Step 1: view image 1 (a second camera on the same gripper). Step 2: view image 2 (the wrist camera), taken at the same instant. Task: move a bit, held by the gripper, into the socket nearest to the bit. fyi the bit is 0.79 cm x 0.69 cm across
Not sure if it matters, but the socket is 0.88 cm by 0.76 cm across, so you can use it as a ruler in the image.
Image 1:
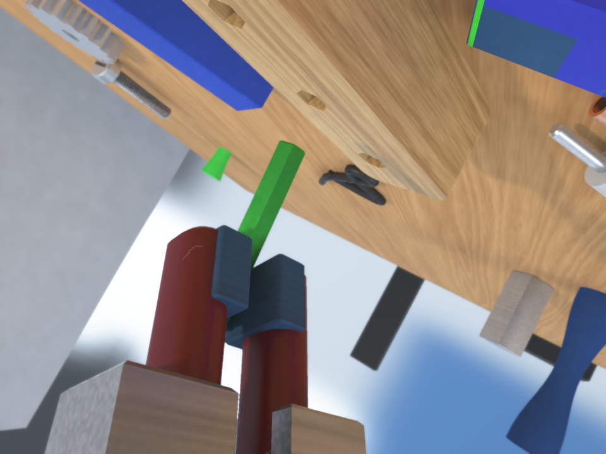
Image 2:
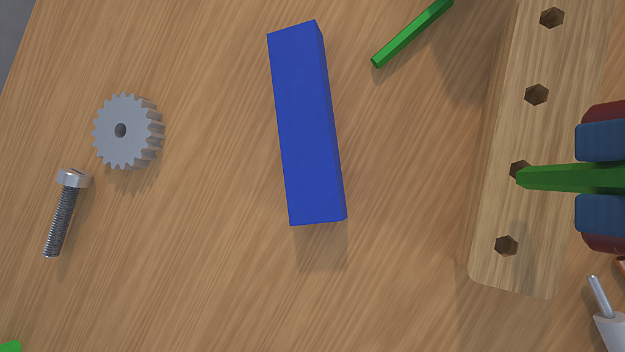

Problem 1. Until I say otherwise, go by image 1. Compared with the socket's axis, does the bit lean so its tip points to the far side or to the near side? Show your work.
If it were straight, the bit would be seen about 78° from end-on
It's seen about 74° from end-on
Its tail end leans 78 - 74 = 4° to the near side, so its tip points to the far side
Answer: far side

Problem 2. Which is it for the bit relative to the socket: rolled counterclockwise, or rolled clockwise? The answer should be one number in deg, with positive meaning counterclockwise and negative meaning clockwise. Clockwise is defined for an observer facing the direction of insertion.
11

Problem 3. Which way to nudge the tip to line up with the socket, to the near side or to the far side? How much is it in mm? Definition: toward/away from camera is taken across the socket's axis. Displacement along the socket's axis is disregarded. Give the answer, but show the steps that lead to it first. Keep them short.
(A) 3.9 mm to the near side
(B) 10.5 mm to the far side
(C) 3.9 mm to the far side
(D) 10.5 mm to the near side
Image 1: tip at [292, 147], socket at [312, 100]
Image 2: tip at [525, 177], socket at [521, 170]
Let g be the gap along the axis, d the offset away from image 1's camera, and s the offset to the right in image 1
s ≈ 1.3 mm
In image 1 it looks 12.1 mm out along the axis: 0.95 g + 0.3 d = 12.1
In image 2 it looks 0.9 mm out along the axis: 0.34 g - 0.88 d + 0.34 s = 0.9
Solving: g = 11.5 mm, d = 3.9 mm
Answer: A
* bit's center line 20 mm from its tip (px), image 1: [258, 221]
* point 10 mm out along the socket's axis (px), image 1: [291, 136]
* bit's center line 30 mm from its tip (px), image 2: [592, 177]
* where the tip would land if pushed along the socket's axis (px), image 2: [513, 178]
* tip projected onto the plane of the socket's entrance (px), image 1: [314, 107]
